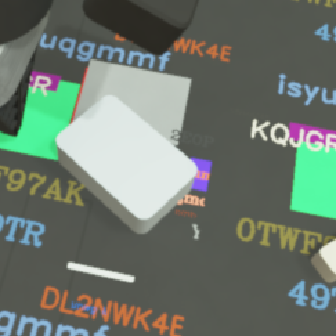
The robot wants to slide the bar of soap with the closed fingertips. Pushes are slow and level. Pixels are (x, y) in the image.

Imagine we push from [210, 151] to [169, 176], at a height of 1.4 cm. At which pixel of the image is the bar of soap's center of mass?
[125, 163]

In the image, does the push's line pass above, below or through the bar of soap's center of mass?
Below it

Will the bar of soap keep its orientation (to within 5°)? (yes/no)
no
